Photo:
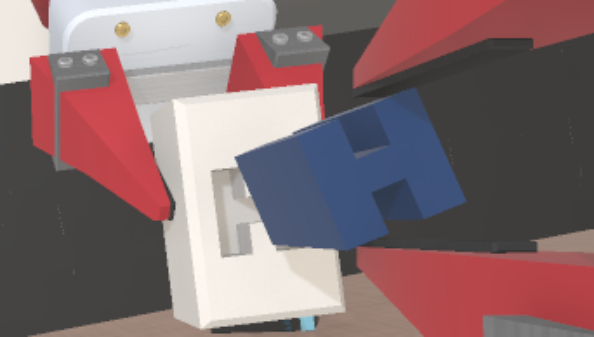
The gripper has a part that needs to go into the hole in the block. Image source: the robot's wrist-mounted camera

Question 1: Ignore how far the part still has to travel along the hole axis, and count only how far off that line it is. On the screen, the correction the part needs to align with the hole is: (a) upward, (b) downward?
(b) downward
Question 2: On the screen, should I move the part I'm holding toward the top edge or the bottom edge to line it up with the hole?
bottom
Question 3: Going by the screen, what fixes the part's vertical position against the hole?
Bring it lower
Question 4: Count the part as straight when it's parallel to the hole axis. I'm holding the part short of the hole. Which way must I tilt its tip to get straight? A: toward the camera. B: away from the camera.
A
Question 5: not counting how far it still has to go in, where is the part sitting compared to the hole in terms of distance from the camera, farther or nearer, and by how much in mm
farther, 2.5 mm
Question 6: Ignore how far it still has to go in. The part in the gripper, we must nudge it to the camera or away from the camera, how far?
To the camera, 2.5 mm.
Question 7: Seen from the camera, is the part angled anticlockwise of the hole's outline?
Yes
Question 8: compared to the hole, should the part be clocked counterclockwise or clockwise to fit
clockwise
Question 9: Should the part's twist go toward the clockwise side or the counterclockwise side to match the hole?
clockwise
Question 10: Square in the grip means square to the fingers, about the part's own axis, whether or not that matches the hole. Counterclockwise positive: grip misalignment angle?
+22°
